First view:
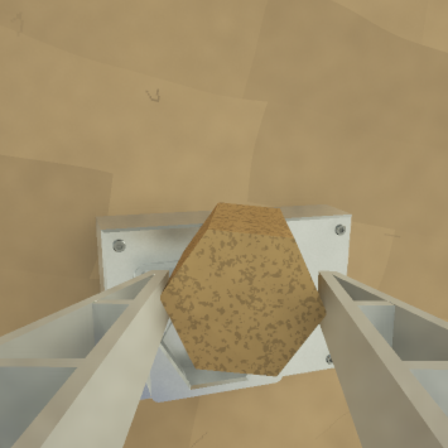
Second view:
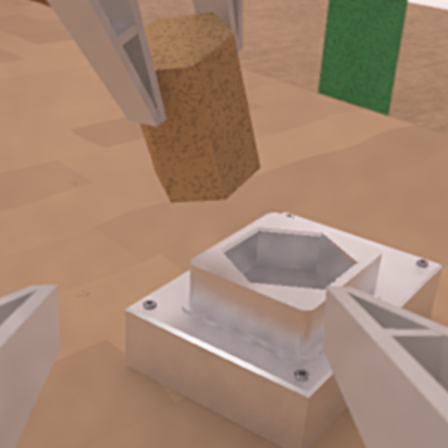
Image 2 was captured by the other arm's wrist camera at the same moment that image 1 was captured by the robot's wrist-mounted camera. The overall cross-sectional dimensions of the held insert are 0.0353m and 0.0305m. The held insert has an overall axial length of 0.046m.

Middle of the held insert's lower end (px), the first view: [243, 257]
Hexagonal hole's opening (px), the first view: [220, 336]
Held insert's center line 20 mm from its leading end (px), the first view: [243, 274]
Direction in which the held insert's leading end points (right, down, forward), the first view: [0.00, -0.23, 0.97]
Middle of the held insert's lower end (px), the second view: [207, 171]
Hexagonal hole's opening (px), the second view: [288, 256]
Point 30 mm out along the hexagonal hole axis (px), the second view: [298, 165]
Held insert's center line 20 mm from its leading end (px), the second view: [193, 118]
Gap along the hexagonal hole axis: 18.4 mm
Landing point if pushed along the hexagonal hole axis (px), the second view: [204, 222]
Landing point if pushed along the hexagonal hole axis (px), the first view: [224, 241]
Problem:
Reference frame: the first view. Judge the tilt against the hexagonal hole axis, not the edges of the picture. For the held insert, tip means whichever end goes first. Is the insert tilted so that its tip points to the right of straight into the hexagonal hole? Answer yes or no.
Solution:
yes
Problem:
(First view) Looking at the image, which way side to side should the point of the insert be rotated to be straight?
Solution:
Left
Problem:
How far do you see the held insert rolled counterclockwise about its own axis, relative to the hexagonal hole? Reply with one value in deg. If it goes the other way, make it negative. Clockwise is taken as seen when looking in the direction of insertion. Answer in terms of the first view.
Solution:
-5.5
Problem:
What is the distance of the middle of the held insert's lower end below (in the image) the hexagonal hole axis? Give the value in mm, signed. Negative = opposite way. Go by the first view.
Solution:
-33.6
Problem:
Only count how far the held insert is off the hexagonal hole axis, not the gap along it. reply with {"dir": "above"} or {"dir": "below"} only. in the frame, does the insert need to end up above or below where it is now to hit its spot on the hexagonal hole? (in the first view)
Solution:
{"dir": "below"}
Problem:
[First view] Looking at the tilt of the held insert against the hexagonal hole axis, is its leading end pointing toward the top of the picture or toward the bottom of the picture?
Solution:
Down
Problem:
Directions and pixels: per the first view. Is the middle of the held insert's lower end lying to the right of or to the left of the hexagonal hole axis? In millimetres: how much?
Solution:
Right, 2.0 mm
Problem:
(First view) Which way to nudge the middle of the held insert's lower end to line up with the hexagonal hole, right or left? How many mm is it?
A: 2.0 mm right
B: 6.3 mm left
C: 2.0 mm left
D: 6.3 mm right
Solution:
C
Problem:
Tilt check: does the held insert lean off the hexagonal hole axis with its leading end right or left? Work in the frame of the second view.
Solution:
Right
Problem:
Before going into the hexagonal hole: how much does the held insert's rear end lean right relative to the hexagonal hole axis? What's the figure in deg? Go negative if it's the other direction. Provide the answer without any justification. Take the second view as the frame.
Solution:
-13.5
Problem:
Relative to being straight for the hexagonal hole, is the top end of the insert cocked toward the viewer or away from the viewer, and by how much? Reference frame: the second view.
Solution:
Toward the viewer, 14.9°
